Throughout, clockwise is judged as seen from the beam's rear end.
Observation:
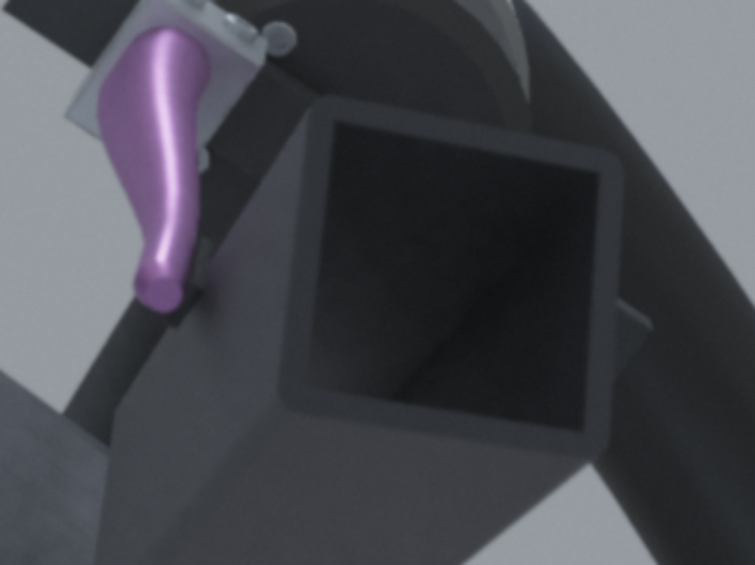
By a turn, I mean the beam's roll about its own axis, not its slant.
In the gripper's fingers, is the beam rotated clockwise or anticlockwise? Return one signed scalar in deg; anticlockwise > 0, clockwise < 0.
-22
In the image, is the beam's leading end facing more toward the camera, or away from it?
Toward
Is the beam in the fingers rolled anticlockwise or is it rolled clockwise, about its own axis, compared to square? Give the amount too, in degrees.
Clockwise, 22°
